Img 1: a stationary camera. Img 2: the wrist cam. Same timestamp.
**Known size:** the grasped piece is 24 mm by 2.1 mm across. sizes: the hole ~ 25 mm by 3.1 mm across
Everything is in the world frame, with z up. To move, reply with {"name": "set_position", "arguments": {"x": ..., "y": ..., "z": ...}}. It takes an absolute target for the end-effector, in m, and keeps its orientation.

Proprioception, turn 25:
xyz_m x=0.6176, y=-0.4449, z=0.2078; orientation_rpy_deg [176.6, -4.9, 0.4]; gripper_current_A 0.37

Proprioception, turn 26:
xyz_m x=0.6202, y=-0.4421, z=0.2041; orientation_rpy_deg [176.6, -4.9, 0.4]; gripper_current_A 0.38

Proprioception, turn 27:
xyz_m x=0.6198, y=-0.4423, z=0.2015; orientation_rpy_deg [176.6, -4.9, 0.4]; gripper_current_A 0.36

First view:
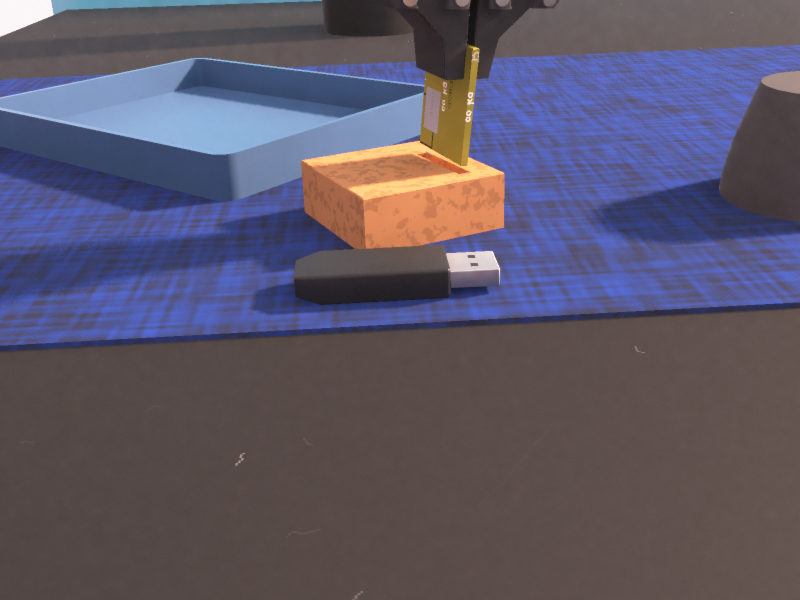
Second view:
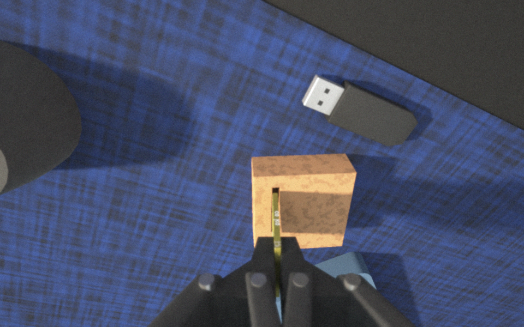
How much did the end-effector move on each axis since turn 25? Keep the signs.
x=0.0022, y=0.0026, z=-0.0063

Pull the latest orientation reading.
[176.6, -4.9, 0.4]

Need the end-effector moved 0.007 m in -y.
{"name": "set_position", "arguments": {"x": 0.6198, "y": -0.4493, "z": 0.2015}}

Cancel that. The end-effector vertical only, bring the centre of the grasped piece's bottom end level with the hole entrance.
{"name": "set_position", "arguments": {"x": 0.6198, "y": -0.4423, "z": 0.1993}}
